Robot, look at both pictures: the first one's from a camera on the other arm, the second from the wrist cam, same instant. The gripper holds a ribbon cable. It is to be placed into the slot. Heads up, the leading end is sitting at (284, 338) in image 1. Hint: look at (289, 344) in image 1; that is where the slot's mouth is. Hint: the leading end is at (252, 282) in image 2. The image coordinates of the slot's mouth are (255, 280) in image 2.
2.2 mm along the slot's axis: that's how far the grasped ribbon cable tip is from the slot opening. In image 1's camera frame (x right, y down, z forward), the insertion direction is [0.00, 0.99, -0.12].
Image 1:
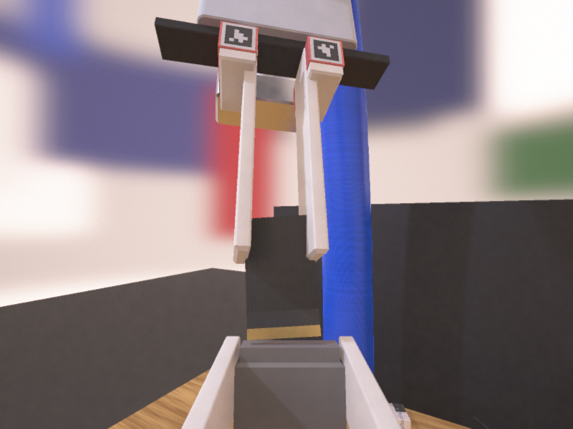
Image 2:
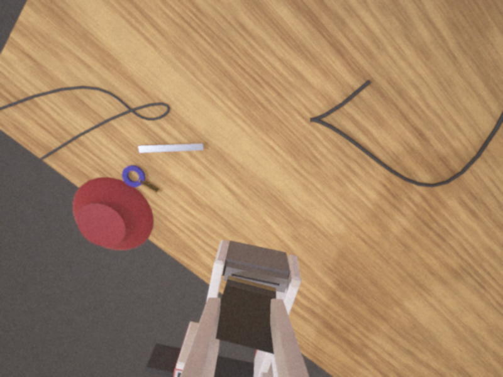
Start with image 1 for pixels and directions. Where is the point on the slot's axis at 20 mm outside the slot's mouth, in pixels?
(289, 289)
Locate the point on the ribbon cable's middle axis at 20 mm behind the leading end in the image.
(281, 283)
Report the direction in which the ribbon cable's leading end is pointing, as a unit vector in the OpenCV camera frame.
[0.06, 0.98, -0.19]
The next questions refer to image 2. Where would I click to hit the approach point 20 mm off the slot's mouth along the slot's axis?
(255, 304)
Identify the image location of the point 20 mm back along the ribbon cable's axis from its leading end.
(249, 303)
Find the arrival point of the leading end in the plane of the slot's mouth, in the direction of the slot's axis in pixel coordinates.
(252, 279)
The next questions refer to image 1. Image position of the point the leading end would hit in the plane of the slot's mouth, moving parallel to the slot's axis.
(284, 344)
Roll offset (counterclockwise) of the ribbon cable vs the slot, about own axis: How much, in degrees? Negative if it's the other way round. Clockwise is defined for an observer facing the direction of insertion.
-1
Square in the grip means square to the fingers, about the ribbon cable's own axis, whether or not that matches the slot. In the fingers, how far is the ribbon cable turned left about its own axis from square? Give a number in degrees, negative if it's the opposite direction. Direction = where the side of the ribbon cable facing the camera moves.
12
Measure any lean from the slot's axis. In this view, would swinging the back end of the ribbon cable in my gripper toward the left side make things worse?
Yes
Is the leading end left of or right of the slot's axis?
left
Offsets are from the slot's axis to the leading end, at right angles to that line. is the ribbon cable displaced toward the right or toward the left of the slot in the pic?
toward the left
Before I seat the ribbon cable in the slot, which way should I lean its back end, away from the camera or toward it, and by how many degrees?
Toward the camera, by 4 degrees.
